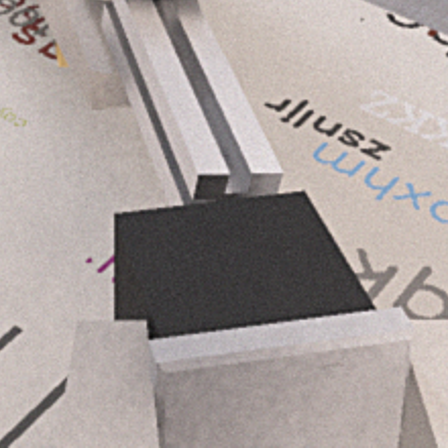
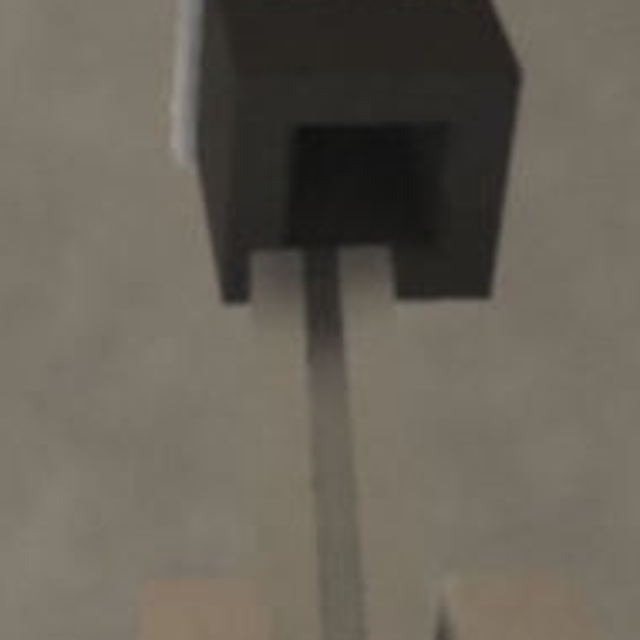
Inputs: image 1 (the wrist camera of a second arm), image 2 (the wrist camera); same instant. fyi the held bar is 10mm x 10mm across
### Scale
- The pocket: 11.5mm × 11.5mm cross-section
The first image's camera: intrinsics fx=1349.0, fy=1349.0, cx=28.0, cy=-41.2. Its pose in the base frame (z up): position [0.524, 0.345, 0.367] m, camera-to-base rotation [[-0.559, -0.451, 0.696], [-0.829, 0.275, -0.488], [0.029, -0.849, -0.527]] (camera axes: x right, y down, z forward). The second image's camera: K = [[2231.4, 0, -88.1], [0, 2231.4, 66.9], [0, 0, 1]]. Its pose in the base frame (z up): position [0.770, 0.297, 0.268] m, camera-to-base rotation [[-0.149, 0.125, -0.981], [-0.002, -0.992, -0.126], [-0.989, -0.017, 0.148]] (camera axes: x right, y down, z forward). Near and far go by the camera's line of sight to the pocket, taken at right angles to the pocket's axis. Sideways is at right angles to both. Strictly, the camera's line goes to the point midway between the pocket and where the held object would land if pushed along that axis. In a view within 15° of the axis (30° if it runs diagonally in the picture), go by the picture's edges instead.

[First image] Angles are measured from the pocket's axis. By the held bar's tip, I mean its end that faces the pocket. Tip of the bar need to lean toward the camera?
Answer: Yes
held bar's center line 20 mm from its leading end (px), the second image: (335, 488)

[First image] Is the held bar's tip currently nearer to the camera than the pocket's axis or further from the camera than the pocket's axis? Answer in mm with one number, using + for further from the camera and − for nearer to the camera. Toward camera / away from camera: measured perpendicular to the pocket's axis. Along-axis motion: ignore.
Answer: -2
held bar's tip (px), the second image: (323, 302)
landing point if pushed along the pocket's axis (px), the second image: (309, 245)
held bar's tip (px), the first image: (232, 207)
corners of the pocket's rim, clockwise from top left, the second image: (296, 130), (451, 127), (436, 252), (286, 255)
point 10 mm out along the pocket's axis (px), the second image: (390, 273)
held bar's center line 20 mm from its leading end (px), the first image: (186, 102)

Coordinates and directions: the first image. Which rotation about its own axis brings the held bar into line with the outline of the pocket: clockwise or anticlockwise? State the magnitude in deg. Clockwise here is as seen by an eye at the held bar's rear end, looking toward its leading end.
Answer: 7° clockwise
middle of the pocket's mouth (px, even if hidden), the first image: (207, 281)
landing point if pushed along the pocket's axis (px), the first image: (251, 245)
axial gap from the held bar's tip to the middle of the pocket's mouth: 7 mm

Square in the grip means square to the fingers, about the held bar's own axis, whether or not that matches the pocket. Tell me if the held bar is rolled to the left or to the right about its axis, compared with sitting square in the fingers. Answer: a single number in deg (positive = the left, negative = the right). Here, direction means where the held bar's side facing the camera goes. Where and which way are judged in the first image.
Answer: -7
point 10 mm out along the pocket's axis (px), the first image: (184, 227)
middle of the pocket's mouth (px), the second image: (367, 192)
